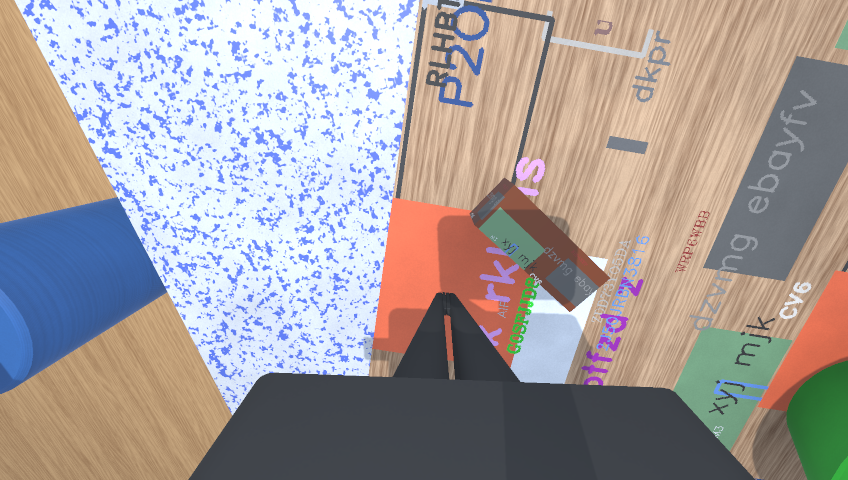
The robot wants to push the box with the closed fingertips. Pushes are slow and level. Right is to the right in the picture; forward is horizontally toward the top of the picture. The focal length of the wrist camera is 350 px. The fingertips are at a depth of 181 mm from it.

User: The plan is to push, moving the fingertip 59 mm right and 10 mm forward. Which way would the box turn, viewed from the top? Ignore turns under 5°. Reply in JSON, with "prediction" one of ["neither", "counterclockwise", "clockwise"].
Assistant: {"prediction": "counterclockwise"}
